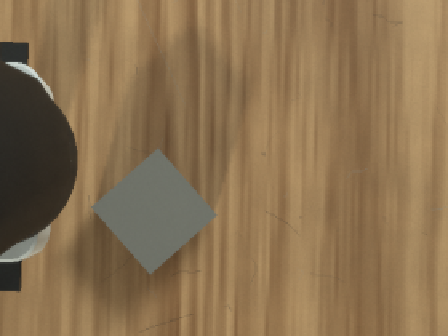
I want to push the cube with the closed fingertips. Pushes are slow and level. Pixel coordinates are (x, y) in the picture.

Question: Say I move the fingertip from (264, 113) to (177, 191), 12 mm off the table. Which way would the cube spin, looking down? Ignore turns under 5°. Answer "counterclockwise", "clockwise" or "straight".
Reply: straight
